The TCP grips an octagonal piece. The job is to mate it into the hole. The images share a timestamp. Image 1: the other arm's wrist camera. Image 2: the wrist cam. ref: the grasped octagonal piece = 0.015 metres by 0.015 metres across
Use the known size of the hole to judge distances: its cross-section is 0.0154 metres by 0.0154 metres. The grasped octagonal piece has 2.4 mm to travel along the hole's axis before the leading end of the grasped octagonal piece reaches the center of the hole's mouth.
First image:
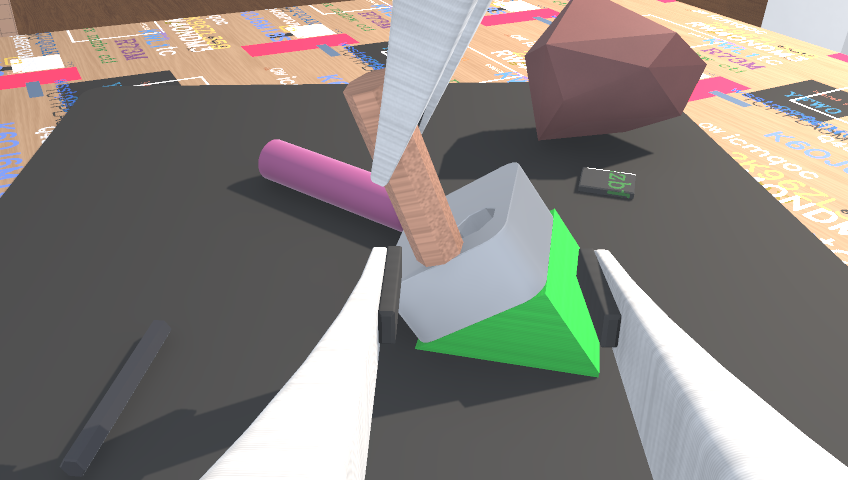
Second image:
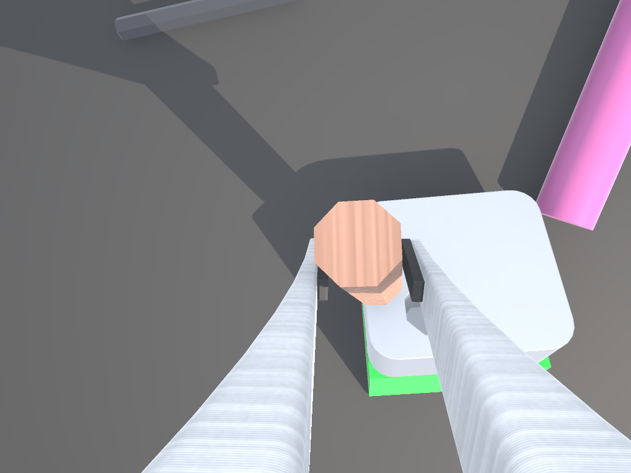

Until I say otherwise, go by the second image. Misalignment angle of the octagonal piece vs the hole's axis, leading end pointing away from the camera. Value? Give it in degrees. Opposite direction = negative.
17
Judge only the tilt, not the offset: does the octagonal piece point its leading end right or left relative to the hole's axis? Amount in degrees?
right, 1°
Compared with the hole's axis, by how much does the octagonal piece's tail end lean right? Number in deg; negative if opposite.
-1
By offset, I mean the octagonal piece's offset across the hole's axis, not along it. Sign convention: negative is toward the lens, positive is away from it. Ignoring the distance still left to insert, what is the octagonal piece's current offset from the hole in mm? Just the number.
3.8
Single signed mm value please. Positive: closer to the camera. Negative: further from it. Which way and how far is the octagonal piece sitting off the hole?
-3.8
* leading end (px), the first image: (440, 251)
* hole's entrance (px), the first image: (474, 222)
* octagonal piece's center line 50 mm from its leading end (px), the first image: (383, 115)
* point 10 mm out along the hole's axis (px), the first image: (458, 198)
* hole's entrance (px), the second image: (432, 307)
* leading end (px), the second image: (375, 279)
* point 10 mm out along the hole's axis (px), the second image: (437, 295)
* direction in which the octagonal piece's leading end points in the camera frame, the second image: [0.17, 0.19, 0.97]
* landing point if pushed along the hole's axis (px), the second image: (375, 282)
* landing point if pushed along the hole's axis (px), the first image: (444, 256)
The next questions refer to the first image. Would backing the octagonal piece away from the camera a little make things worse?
No
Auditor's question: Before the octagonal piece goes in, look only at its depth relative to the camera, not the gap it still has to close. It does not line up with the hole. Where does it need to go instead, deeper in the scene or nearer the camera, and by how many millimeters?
Deeper in the scene, 10.2 mm
